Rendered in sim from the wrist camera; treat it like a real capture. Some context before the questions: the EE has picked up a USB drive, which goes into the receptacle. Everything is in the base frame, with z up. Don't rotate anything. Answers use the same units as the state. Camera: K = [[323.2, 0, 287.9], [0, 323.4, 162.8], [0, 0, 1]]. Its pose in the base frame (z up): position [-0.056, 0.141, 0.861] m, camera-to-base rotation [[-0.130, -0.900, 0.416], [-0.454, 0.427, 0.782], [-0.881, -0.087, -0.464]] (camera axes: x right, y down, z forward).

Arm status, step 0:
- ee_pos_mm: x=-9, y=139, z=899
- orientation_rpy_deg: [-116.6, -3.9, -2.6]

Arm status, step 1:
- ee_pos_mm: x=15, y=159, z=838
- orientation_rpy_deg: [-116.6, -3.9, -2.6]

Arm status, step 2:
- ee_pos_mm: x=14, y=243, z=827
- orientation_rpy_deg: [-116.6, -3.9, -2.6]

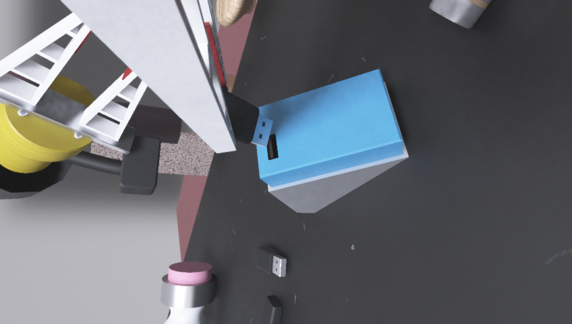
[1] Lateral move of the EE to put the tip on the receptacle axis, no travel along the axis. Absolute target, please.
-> x=10, y=243, z=827

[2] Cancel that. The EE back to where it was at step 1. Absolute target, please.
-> x=15, y=159, z=838
